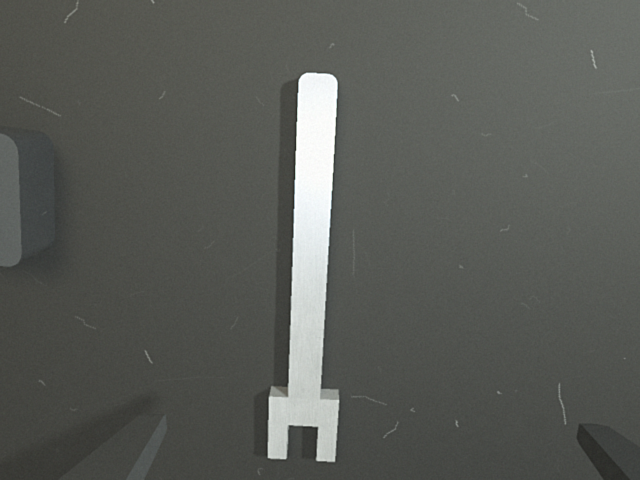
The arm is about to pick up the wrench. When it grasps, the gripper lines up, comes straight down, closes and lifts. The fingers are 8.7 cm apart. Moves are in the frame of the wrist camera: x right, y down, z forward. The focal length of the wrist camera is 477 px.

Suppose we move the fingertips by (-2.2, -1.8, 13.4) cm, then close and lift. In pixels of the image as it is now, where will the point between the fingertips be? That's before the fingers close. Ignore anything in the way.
(297, 284)

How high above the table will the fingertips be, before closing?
0.4 cm

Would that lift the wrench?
Yes

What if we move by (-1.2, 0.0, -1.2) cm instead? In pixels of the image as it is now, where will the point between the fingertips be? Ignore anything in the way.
(315, 451)

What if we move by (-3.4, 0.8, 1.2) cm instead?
(220, 440)

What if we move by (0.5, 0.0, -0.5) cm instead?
(399, 436)

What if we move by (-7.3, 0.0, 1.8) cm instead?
(69, 398)

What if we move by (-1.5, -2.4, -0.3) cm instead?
(297, 315)
